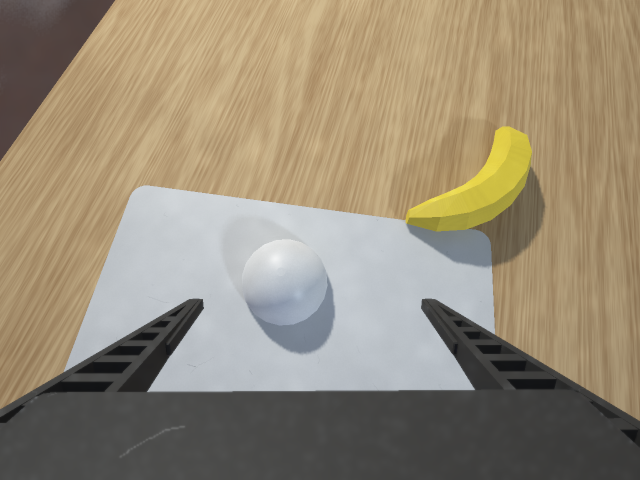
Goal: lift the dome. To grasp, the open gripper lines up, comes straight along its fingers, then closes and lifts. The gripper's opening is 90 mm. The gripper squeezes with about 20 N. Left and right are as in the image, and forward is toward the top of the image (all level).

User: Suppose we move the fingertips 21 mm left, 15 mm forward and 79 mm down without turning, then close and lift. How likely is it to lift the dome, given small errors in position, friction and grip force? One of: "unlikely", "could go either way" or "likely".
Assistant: unlikely

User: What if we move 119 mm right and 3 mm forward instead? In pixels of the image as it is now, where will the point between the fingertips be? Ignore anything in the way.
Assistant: [593, 296]

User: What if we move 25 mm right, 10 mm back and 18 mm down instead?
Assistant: [368, 331]
